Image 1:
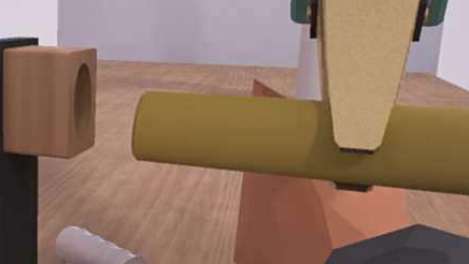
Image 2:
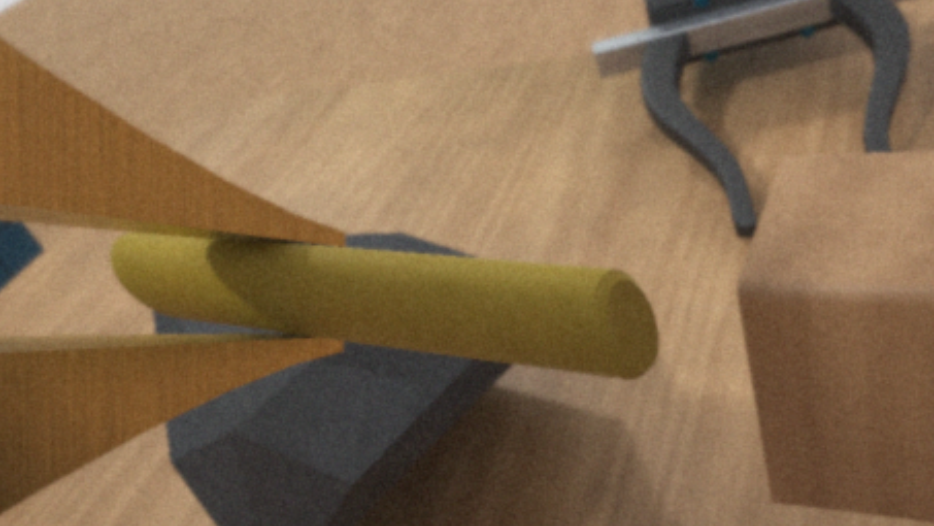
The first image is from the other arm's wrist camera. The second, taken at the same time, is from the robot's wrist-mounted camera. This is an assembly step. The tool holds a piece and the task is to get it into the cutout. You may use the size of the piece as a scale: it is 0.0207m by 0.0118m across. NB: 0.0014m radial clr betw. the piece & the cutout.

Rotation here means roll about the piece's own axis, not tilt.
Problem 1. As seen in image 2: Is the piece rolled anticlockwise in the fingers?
No
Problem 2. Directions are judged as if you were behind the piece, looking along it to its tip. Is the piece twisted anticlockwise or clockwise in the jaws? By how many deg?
25° anticlockwise
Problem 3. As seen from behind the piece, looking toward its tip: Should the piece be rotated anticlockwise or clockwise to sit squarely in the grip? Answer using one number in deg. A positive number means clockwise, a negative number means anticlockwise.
25
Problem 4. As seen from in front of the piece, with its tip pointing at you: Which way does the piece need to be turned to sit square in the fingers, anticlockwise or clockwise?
Anticlockwise
